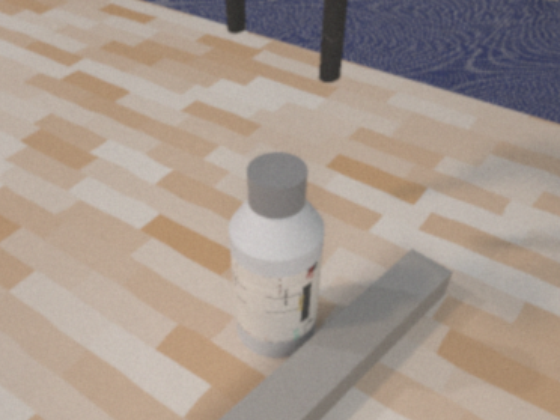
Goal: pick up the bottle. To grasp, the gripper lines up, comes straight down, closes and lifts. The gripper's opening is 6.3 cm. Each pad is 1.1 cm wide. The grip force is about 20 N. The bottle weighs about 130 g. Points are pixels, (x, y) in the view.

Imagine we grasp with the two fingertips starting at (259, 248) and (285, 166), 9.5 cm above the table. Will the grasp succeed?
Yes
